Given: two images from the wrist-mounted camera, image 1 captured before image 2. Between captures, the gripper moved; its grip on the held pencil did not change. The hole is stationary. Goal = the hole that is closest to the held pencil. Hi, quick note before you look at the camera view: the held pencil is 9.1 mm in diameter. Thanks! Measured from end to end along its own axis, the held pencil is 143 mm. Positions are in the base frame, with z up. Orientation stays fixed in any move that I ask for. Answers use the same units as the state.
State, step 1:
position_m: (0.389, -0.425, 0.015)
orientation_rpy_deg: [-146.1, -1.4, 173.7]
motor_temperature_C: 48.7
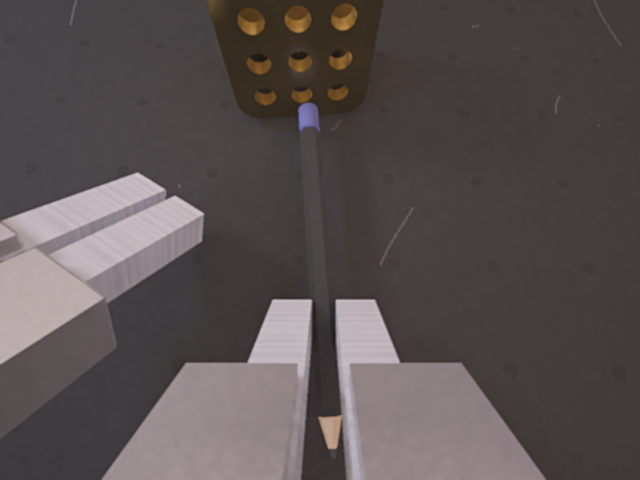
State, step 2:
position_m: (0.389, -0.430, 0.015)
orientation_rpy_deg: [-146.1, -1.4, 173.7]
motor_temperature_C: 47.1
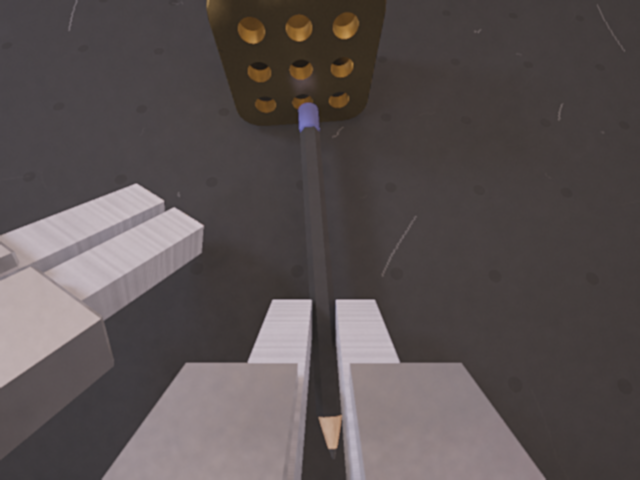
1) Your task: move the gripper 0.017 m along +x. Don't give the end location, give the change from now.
(0.017, 0.000, 0.000)

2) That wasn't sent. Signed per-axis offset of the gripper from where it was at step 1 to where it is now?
(0.000, -0.005, 0.000)

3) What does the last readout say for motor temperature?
47.1 C
